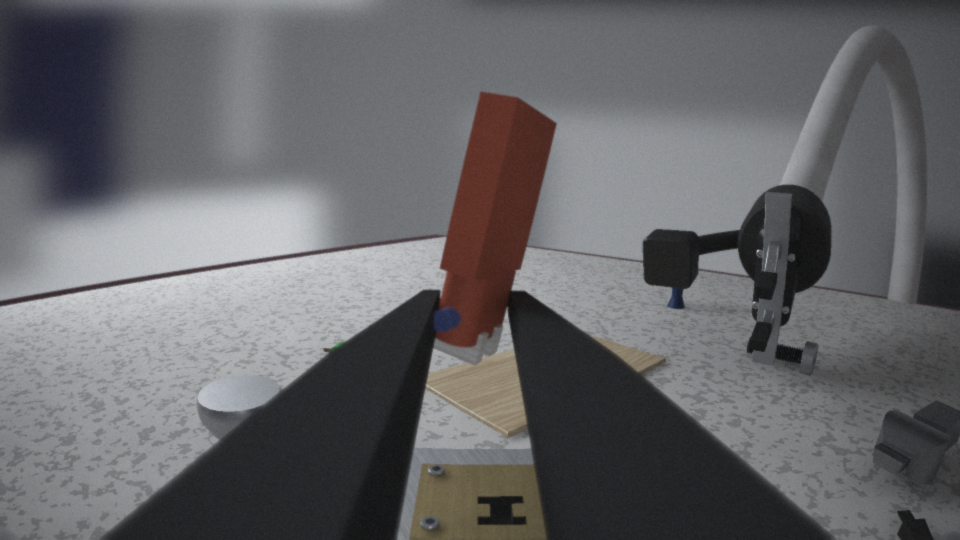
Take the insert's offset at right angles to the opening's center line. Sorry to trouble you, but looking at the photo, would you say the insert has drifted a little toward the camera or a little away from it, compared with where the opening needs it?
away

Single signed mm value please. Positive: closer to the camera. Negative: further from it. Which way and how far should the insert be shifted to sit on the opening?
9.8

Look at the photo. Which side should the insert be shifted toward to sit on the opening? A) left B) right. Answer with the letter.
B

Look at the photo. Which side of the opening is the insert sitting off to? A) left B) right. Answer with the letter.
A

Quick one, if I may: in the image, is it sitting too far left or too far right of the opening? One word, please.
left

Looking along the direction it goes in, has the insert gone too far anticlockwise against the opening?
No

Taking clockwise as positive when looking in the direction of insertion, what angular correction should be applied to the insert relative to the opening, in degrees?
-26°

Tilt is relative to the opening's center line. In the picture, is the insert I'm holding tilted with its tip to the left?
Yes

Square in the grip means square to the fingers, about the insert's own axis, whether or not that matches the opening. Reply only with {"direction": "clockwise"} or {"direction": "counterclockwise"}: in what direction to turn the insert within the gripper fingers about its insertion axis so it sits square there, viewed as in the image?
{"direction": "counterclockwise"}

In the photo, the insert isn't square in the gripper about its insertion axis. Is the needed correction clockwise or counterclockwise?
Counterclockwise
